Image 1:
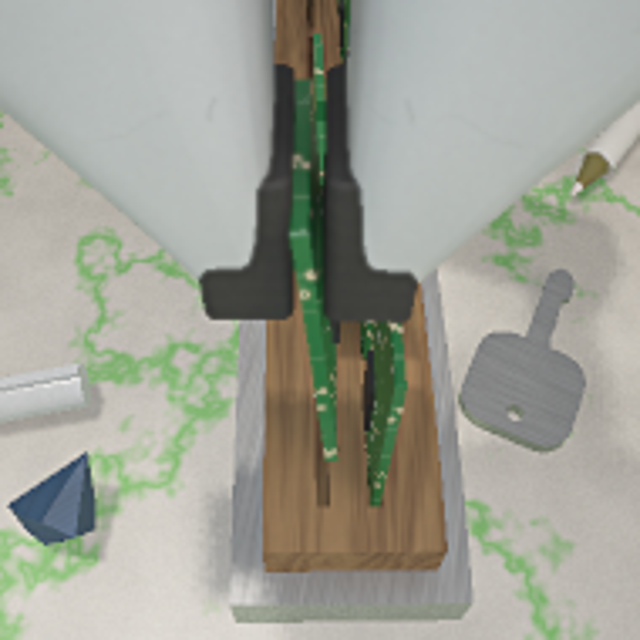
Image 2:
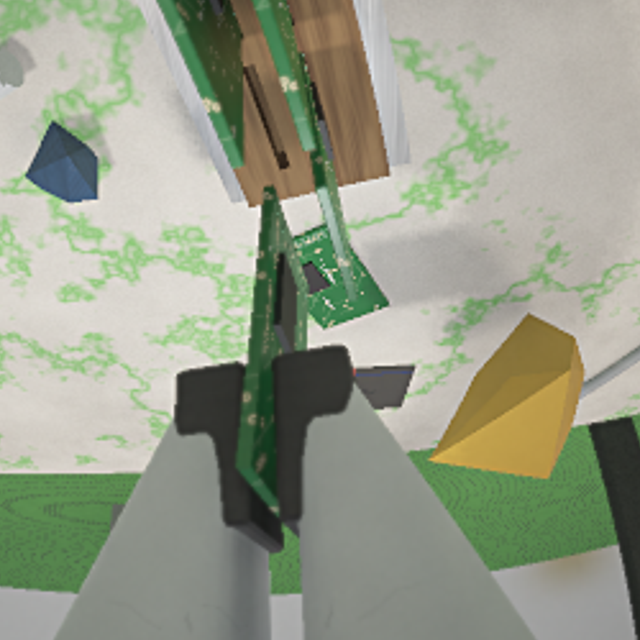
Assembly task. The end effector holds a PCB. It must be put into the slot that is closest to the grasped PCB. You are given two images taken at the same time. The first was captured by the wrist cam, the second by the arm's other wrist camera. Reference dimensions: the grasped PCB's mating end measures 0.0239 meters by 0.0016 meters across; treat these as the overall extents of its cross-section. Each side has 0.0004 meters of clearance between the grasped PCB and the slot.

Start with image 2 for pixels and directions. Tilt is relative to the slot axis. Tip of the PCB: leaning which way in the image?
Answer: Right
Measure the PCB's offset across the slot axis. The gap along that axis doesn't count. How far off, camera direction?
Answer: 5 mm too far from the camera.
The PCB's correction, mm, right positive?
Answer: -2 mm
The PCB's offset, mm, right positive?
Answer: 2 mm
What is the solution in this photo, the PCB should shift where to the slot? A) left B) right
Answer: A
